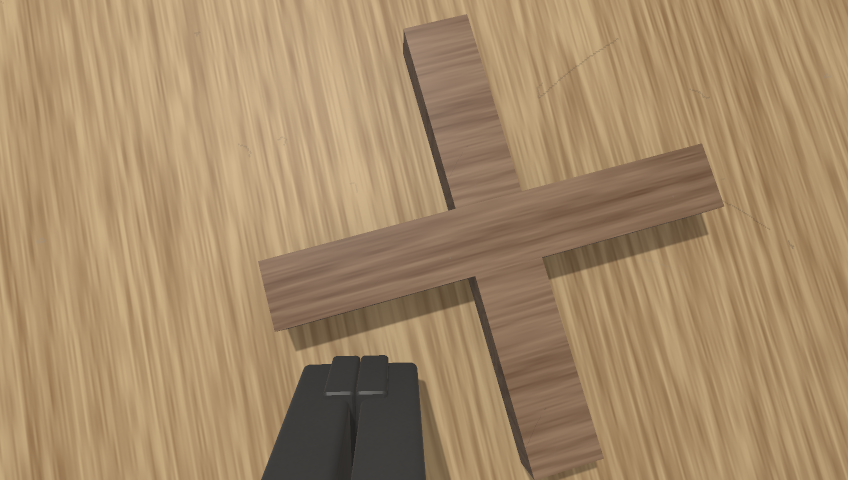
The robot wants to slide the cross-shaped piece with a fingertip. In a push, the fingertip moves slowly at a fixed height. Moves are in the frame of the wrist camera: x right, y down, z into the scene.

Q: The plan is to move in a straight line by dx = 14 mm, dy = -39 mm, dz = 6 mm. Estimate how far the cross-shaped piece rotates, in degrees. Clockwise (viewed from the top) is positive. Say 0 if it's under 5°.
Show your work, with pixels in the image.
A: The push goes from (361, 397) to (414, 247).
In the image, it goes mostly up.
The center of mass is at (493, 236).
The push's line passes left of the center of mass.
Pushing up, left of the center of mass, turns it clockwise.
Answer: 19

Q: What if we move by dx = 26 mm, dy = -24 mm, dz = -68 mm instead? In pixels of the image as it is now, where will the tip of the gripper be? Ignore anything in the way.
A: (504, 377)
